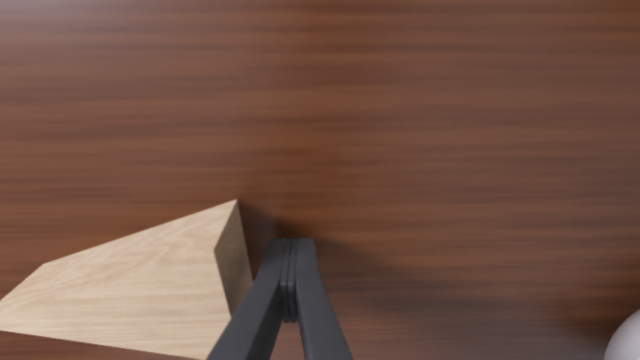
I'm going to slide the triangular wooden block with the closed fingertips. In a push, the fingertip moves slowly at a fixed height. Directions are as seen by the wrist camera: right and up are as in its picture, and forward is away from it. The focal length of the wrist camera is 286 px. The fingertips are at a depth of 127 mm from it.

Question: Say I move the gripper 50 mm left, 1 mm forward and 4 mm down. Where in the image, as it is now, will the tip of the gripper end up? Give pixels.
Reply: [181, 265]

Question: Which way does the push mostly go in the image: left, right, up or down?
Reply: left

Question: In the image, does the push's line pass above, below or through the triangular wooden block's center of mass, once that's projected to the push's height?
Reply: Through it

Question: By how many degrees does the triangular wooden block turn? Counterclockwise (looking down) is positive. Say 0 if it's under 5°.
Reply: 0
